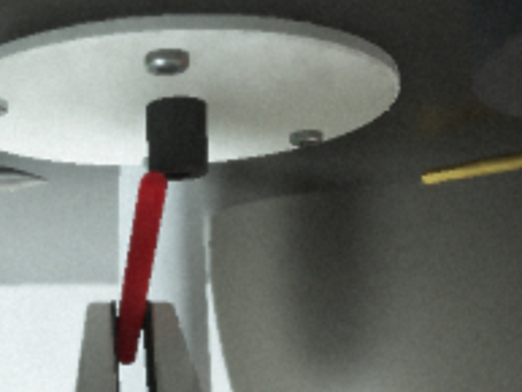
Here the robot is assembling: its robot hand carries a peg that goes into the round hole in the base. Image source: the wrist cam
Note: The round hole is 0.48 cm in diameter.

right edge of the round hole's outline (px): (192, 174)

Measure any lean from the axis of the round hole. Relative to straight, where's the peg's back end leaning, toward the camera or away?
It's leaning away from the camera.

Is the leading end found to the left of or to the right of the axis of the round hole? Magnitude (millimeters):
3.5 mm left

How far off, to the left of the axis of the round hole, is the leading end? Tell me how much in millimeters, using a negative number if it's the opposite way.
+3.5
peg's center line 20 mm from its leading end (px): (135, 286)
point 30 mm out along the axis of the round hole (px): (182, 361)
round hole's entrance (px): (177, 175)

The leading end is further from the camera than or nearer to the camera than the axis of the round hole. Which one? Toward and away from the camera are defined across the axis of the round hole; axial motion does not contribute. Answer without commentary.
nearer

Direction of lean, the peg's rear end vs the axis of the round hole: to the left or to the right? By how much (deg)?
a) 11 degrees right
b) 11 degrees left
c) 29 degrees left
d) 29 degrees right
b

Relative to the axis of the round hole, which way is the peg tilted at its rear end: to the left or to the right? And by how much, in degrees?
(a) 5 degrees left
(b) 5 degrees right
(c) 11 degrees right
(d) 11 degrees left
d
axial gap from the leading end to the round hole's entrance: 0.5 mm
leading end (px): (155, 172)
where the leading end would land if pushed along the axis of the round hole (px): (155, 169)
